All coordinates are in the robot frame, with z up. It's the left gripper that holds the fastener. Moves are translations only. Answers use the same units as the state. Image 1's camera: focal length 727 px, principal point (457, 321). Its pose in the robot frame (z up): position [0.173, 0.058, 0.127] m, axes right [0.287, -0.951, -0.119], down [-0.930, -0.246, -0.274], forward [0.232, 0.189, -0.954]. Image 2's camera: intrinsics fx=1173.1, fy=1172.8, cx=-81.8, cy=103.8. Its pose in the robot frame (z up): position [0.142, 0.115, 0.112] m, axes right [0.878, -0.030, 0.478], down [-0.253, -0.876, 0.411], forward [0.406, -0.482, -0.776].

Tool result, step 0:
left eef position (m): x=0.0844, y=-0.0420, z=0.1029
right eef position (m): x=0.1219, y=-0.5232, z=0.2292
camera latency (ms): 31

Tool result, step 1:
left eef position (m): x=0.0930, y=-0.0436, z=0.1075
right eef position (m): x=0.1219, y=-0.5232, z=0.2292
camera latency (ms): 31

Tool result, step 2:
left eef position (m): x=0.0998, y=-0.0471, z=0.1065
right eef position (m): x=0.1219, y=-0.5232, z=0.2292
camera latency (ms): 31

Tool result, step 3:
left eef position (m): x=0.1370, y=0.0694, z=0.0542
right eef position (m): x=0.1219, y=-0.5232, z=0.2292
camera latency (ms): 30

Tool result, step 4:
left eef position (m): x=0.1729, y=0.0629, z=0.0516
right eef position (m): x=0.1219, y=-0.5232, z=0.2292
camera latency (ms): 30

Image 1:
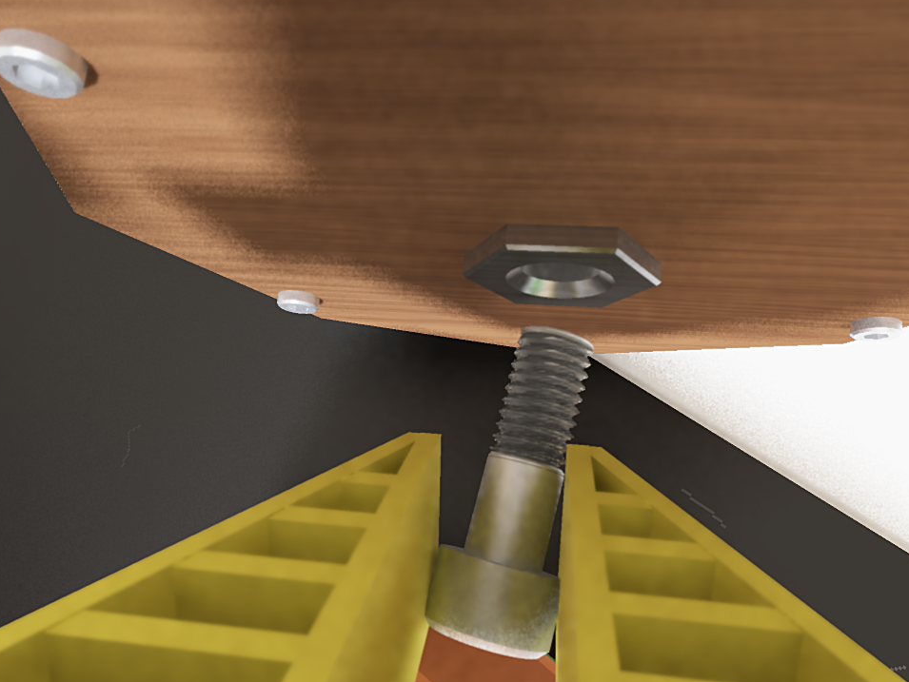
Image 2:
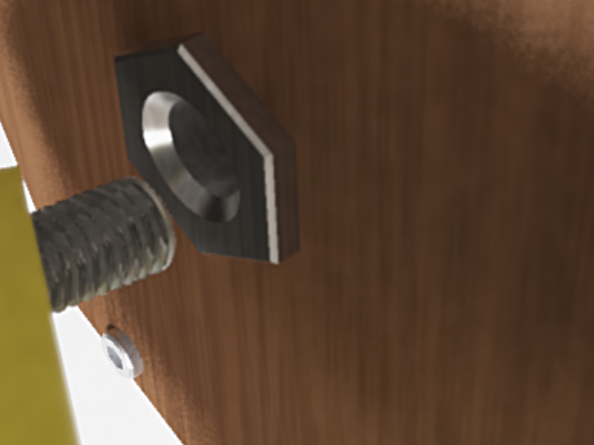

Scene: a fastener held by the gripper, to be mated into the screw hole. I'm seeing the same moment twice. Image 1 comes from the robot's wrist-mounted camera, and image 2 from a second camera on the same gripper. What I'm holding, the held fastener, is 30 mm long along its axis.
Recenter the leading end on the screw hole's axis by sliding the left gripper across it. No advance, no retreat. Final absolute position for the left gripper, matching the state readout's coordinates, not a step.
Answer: x=0.1729, y=0.0630, z=0.0479

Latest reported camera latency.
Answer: 30 ms

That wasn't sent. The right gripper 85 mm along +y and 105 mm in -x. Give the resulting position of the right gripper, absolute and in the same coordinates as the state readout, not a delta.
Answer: x=0.0169, y=-0.4382, z=0.2292
